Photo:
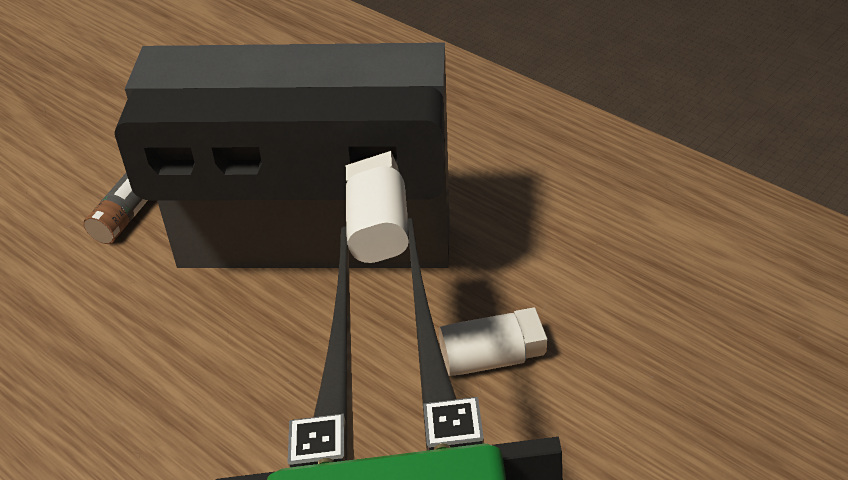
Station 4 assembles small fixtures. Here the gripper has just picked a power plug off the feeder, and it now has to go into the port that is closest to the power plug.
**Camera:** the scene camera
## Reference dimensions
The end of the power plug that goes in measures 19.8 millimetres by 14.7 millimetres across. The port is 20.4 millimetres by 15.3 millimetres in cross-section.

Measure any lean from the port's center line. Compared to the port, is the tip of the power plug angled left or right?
Left.
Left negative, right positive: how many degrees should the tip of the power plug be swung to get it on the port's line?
5°
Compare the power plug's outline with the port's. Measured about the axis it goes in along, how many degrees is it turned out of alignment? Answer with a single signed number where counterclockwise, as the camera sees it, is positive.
+17 degrees
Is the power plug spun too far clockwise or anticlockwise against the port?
anticlockwise
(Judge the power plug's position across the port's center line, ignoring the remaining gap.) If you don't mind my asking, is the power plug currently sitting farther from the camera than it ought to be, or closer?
closer
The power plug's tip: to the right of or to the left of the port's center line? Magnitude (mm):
1.0 mm right
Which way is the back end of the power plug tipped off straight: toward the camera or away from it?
The back end is tipped toward the camera.
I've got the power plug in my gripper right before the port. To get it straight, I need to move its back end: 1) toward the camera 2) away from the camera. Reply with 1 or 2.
2
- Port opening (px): (373, 160)
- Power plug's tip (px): (374, 171)
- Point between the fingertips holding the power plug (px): (377, 227)
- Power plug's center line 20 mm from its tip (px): (376, 201)
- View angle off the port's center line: 40°
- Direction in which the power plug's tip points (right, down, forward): [-0.07, -0.65, 0.75]
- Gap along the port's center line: 13.2 mm
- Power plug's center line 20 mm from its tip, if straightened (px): (371, 203)
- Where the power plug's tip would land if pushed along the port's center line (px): (376, 151)
